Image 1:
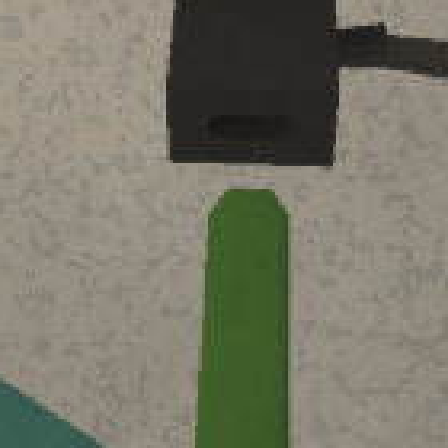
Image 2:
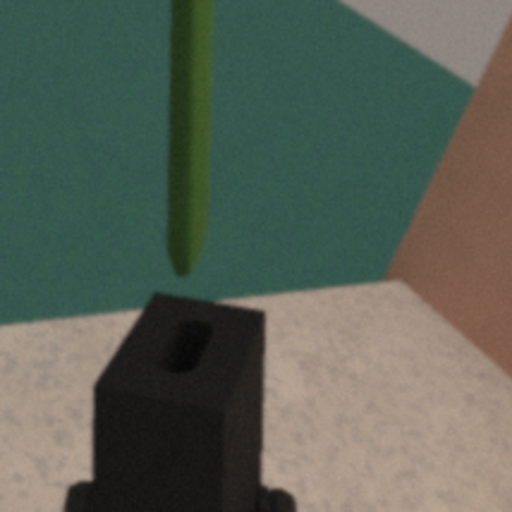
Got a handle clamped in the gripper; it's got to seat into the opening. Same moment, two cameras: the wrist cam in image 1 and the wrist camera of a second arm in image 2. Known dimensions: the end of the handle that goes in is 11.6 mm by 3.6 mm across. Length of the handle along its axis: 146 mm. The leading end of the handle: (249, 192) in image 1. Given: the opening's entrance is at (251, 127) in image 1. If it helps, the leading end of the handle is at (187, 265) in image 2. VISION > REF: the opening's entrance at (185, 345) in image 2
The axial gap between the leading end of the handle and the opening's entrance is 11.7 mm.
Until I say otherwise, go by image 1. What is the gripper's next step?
It's lined up and straight, so guide it straight in.
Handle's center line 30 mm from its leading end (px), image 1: (243, 395)
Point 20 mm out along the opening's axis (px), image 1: (248, 243)
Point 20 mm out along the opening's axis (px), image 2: (188, 207)
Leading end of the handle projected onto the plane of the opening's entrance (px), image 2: (185, 345)
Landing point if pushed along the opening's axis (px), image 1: (251, 127)
